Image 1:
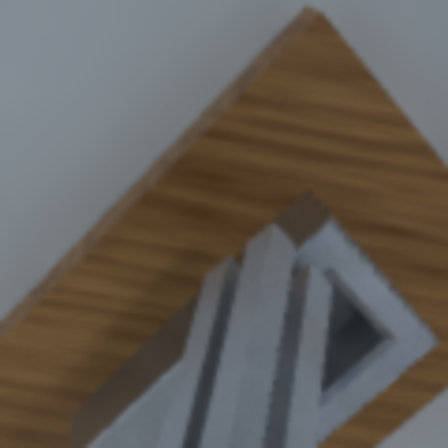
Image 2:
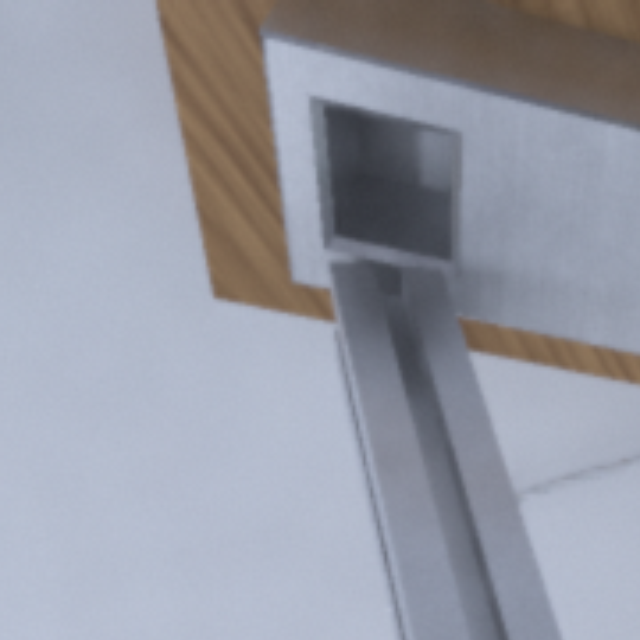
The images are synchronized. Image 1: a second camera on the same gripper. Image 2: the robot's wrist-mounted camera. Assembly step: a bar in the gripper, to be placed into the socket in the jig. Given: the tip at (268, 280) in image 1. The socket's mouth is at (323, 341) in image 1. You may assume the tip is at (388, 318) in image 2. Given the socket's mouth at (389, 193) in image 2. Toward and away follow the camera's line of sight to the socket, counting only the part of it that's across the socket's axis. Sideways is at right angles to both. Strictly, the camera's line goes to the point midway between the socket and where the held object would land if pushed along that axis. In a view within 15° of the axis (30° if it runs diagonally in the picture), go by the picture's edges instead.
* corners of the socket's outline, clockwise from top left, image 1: (259, 341), (329, 277), (387, 341), (318, 401)
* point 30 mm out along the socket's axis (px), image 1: (356, 406)
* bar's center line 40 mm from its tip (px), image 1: (240, 422)
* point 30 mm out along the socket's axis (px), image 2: (344, 316)
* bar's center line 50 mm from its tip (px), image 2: (449, 551)
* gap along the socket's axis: 2.7 mm
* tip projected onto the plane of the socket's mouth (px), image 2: (391, 308)
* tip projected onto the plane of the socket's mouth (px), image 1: (266, 276)

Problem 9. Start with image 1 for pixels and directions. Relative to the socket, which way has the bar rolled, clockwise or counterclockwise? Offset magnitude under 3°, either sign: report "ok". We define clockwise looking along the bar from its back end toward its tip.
ok

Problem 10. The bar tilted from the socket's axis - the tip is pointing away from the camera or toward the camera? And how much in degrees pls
toward, 7°

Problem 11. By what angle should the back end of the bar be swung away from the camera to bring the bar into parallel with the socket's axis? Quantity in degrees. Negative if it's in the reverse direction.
-7

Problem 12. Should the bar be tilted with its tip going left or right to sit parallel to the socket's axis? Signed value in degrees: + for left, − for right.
17

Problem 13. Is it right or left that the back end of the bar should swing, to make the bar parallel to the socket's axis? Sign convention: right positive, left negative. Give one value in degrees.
17

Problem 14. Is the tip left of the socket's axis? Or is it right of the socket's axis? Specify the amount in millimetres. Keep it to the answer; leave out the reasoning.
left, 4.1 mm

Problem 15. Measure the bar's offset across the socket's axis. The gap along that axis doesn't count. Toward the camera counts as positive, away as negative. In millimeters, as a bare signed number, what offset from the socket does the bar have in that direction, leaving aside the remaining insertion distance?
15.2

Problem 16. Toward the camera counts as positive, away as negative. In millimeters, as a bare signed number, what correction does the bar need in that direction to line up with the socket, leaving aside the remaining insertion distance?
-15.2
